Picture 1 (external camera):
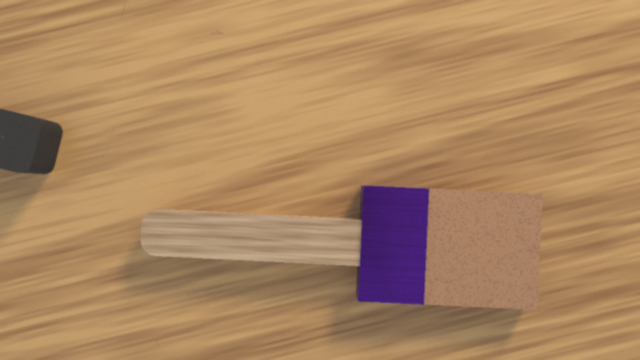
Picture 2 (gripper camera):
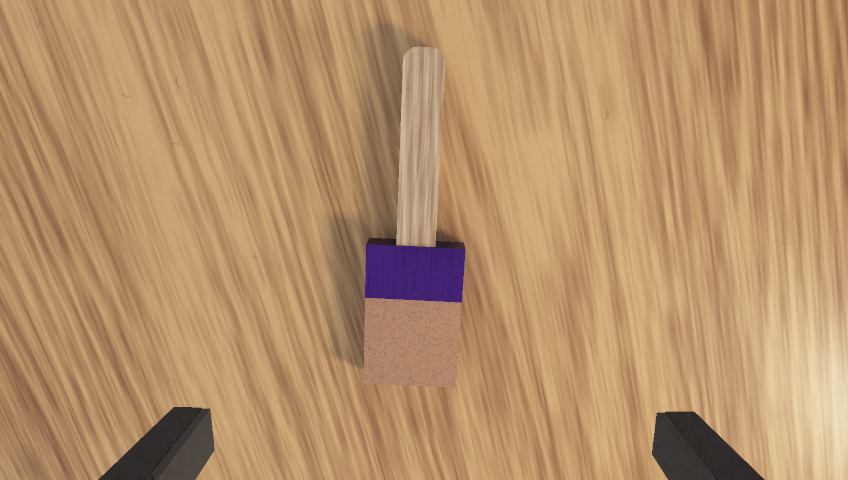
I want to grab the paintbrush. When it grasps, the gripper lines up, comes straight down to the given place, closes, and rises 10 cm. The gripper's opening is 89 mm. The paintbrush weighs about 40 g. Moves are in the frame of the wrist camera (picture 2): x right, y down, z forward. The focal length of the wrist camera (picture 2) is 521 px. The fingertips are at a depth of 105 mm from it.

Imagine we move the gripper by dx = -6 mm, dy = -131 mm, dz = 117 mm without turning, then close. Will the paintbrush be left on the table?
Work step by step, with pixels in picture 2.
Open fingertips: (310, 23) and (518, 22)
Their height above the table: 6 mm
Way in: clear.
Between the pads: nothing. They close 5 mm to the side of it.
Answer: Yes.

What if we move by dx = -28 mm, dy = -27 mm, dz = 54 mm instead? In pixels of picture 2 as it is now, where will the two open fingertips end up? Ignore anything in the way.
(192, 276) and (481, 277)

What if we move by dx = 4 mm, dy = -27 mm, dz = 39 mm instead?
(283, 280) and (603, 281)

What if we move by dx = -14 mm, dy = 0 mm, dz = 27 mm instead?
(199, 390) and (549, 393)

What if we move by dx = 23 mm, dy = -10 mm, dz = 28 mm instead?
(346, 350) and (695, 353)

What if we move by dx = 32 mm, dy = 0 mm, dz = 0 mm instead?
(368, 428) and (810, 432)

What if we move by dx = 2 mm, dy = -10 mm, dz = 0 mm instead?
(222, 381) and (662, 384)
